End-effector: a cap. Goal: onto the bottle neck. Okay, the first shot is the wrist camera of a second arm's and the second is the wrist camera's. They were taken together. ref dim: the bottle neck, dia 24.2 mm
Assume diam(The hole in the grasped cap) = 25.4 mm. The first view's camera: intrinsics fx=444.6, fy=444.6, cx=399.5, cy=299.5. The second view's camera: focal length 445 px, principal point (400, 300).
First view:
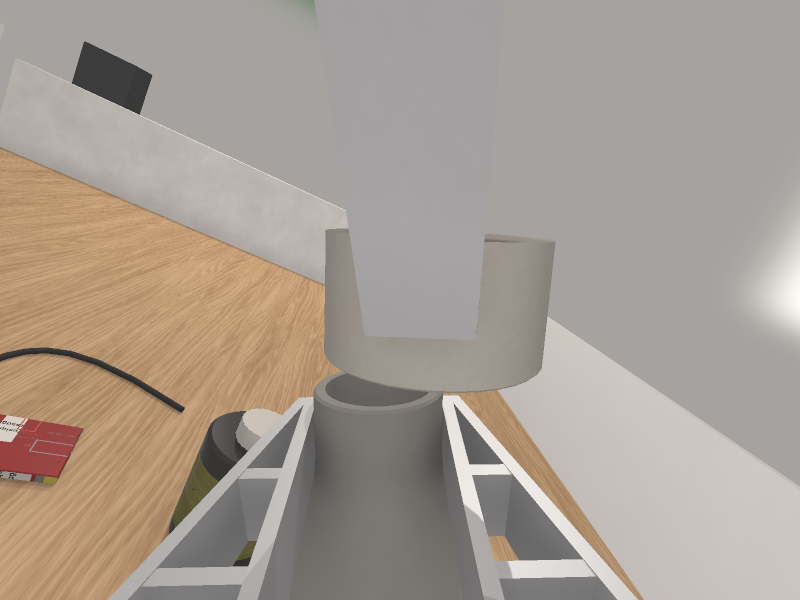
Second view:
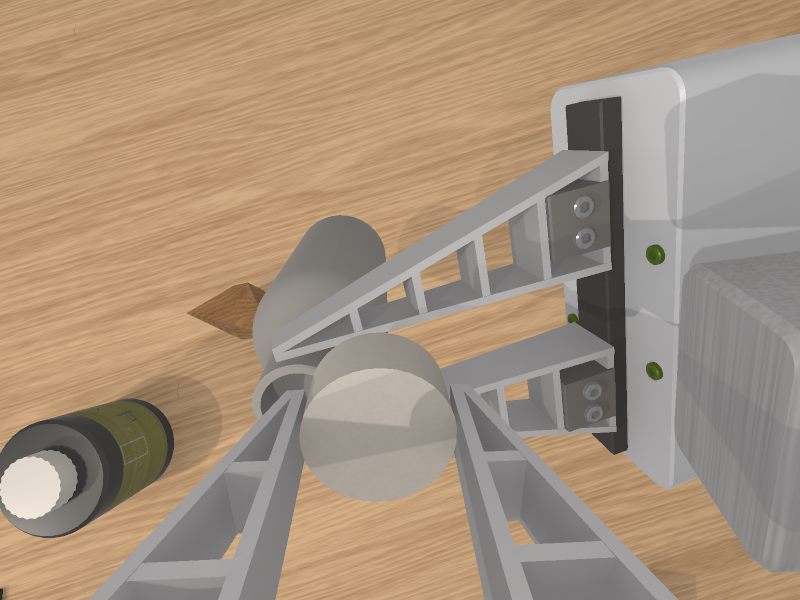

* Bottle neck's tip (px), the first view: (378, 385)
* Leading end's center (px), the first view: (431, 352)
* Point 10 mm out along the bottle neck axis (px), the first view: (377, 333)
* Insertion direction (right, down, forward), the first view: [0.00, 0.99, 0.16]
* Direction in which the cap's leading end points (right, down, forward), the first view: [-0.04, 0.98, 0.19]
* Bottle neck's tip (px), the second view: (300, 407)
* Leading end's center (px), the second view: (378, 393)
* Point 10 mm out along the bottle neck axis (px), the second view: (293, 433)
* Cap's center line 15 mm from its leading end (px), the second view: (379, 436)
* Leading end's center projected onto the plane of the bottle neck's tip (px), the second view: (378, 363)
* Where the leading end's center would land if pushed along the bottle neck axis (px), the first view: (430, 439)
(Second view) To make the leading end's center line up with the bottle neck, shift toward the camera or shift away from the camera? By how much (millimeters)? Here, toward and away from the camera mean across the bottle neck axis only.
Away, 16 mm
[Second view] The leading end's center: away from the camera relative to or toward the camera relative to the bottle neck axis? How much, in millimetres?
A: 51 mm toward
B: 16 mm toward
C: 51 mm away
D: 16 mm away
B
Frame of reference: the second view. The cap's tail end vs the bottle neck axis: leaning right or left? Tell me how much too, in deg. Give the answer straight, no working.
0°
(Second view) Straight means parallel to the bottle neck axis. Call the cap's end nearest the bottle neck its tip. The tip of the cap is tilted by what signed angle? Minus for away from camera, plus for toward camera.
-3°
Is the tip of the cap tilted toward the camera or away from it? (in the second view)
away
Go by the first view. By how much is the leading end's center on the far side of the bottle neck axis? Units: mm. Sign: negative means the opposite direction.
-22
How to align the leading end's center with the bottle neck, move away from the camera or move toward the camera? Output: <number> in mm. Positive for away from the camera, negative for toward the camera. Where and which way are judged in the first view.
22
